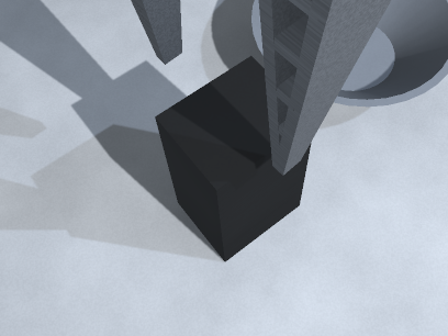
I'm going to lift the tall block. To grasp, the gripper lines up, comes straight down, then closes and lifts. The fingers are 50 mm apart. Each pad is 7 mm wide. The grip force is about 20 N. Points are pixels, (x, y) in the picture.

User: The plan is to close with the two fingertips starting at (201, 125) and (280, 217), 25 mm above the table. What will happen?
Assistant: It's held firmly, and lifts cleanly.
